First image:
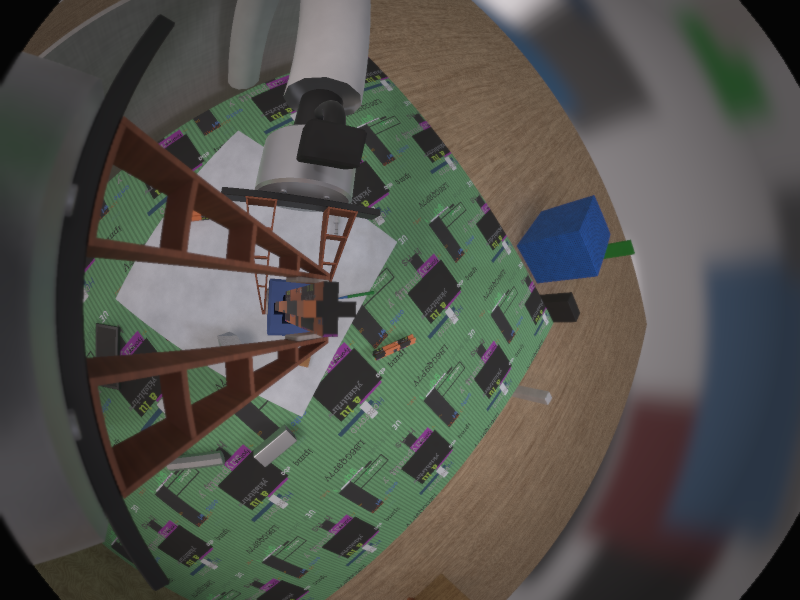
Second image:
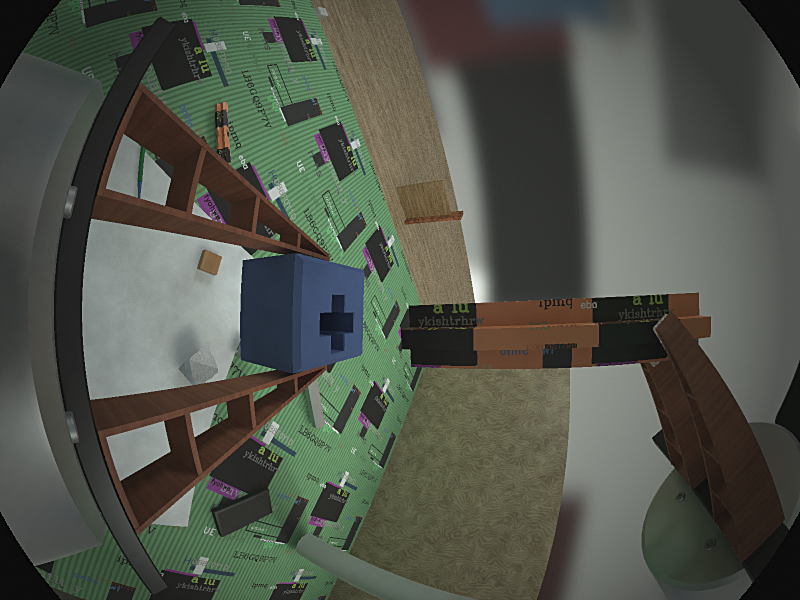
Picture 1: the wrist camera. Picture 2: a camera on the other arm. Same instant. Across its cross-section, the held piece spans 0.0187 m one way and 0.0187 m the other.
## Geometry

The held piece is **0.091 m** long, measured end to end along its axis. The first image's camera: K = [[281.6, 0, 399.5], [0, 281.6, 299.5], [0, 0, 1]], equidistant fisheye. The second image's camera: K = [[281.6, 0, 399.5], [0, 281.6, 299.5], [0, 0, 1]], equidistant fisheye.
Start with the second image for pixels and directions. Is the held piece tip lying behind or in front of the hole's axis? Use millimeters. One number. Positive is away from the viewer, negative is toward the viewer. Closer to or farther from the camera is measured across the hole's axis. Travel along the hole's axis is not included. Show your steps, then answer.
Leading end at (413, 335), hole at (338, 323)
Gap along the axis ≈ 30.4 mm
Pushed straight in, it lands at (333, 329)
Its miss has a component of 4.6 px toward the viewer
Scale that way ≈ 1.59 px/mm
Offset = 4.6 / 1.59 = 2.9 mm
=> -2.9

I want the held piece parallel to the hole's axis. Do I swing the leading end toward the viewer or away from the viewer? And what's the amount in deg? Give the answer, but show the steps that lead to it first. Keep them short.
If it were straight, the held piece would be seen about 70° from end-on
It's seen about 69° from end-on
Its tail end leans 70 - 69 = 1° toward the viewer, so its leading end points away from the viewer
=> toward, 1°
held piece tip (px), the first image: (289, 306)
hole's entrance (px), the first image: (287, 309)
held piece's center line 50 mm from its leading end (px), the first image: (305, 307)
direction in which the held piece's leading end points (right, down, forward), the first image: [-0.52, 0.01, 0.85]
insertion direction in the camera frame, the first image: [-0.47, -0.01, 0.88]
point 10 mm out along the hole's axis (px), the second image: (361, 325)
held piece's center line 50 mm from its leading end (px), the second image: (579, 332)
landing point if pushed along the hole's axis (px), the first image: (285, 305)
